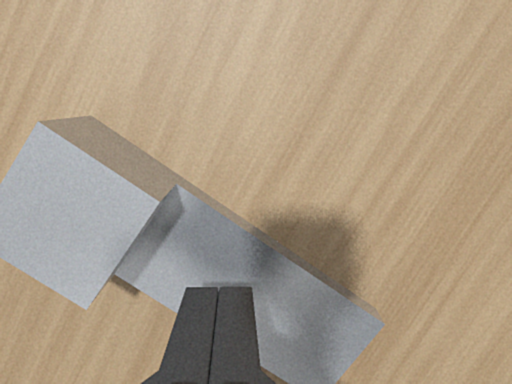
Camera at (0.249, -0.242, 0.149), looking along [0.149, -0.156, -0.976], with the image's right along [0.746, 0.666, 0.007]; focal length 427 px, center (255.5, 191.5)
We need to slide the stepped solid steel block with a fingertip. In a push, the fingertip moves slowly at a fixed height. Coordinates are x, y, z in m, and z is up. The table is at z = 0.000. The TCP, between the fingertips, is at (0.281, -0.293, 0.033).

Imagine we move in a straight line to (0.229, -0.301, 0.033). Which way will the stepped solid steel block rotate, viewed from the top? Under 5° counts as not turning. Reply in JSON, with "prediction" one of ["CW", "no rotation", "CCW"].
{"prediction": "no rotation"}
